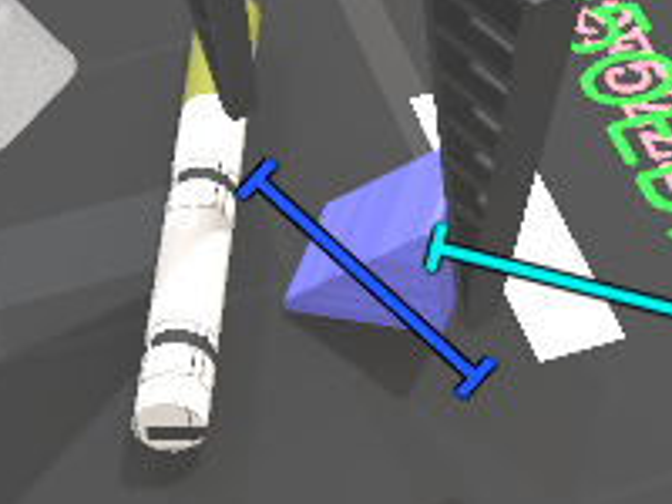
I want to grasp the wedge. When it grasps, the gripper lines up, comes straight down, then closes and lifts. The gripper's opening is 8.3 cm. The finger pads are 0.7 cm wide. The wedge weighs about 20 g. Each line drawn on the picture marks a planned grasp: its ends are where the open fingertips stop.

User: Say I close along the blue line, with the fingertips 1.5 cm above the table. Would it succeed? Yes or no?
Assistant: No
